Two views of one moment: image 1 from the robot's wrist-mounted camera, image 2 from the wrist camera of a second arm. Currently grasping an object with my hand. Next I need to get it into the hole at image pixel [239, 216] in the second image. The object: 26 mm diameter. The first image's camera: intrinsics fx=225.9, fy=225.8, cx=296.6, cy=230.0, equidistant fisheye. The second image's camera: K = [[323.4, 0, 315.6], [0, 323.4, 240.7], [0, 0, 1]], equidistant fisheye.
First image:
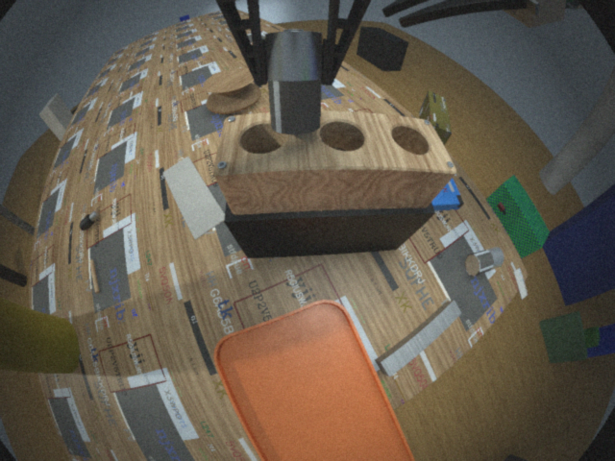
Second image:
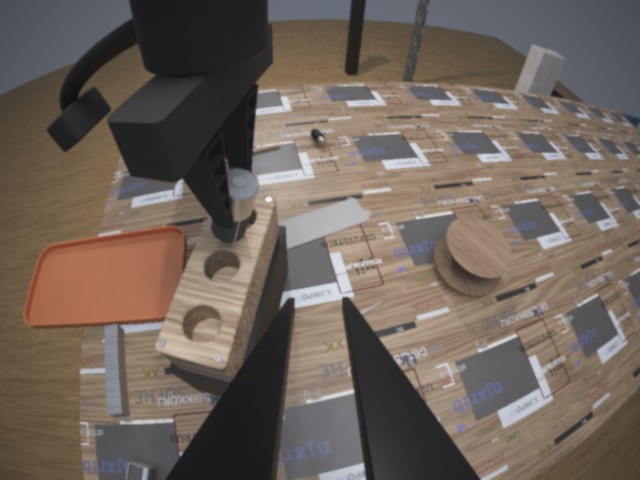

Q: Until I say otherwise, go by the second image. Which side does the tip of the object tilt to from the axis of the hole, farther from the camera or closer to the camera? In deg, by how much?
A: 9° farther
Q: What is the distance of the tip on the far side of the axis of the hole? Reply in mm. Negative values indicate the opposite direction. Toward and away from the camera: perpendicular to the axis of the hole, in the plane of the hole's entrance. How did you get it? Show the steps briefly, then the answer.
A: The second image: tip at x=228, y=228, hole at x=239, y=216
The first image: tip at x=295, y=125, hole at x=263, y=135
Let g be the gap along the axis, d the offset away from the second image's camera, and s the offset to the right in the second image
s ≈ -10.5 mm
In the second image it looks -6.4 mm out along the axis: 0.67 g + 0.74 d + 0.02 s = -6.4
In the first image it looks 2.8 mm out along the axis: 0.76 g - 0.23 d + 0.61 s = 2.8
Solving: g = 7.5 mm, d = -15.2 mm
Final answer: -15.2
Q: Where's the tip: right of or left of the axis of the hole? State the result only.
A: left
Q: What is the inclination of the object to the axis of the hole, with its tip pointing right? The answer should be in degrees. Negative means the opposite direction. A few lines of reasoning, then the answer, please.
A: Tip at x=228, y=228
50 mm back along its center line: x=238, y=182
If it were straight, that would be at x=215, y=177
The difference has a component of 21.8 px right
At about 1.61 px/mm, that's 21.8 / 1.61 = 13.5 mm
Its tail end leans asin(13.5 / 50) = 16° that way, so its tip points left
Final answer: -16
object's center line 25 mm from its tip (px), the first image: x=294, y=80
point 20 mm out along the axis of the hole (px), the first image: x=258, y=107
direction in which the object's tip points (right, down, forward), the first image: [0.02, 0.67, 0.74]
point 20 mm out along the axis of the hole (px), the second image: x=236, y=198
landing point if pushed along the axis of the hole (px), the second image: x=230, y=234
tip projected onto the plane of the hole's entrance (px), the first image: x=295, y=136
